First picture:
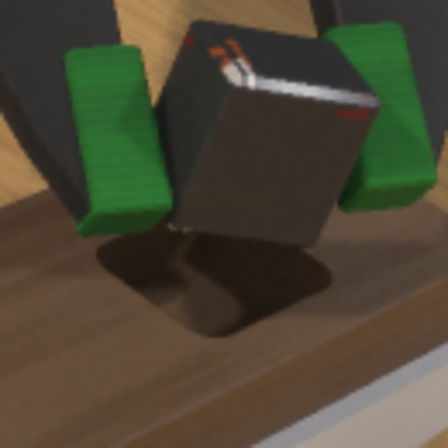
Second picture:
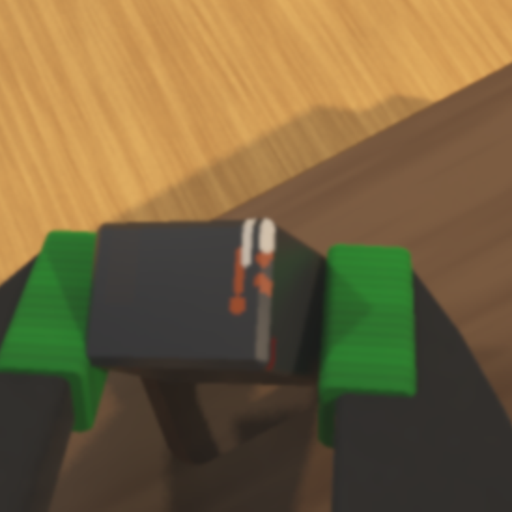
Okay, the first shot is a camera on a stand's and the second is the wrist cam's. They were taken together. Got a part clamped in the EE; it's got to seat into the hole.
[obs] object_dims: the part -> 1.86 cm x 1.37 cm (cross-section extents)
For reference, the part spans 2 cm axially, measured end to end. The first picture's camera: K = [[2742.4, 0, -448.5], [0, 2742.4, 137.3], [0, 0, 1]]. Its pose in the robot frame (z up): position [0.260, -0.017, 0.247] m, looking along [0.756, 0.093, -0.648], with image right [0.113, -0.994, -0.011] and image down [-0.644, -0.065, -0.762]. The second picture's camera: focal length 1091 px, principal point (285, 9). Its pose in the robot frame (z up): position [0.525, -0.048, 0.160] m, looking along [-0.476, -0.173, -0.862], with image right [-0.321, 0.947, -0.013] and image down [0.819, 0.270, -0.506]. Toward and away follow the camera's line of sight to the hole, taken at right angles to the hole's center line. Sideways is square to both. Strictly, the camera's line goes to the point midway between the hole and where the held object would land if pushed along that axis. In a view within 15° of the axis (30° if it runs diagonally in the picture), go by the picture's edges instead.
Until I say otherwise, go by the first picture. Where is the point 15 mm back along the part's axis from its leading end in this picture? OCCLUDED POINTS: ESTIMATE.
(270, 97)
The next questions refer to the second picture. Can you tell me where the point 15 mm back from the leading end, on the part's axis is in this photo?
(195, 299)
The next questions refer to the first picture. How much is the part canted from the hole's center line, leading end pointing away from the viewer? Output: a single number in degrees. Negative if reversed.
-7
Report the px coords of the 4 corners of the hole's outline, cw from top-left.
(82, 253), (218, 192), (345, 279), (210, 346)
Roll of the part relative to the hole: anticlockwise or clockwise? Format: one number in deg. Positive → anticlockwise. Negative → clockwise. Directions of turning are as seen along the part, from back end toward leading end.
-29
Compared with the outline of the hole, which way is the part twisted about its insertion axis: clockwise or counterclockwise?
It's twisted clockwise.
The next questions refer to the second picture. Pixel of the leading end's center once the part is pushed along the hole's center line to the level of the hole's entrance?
(262, 334)
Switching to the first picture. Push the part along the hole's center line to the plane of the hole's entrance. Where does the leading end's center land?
(198, 274)
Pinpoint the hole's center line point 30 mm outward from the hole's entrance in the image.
(284, 48)
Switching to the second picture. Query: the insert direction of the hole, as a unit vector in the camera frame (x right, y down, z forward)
[0.16, 0.44, 0.88]
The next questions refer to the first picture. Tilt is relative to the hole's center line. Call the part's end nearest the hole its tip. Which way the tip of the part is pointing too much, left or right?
It points too much to the left.
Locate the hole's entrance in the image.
(214, 266)
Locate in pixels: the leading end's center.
(219, 209)
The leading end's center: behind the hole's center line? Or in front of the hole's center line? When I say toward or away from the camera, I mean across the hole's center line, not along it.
in front
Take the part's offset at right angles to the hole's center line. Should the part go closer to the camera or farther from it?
Farther
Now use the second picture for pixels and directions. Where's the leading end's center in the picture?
(247, 319)
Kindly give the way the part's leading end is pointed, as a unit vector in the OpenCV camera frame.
[0.31, 0.38, 0.87]
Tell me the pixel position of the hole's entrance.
(240, 347)
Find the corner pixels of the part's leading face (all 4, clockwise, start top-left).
(181, 265), (323, 264), (319, 378), (172, 374)
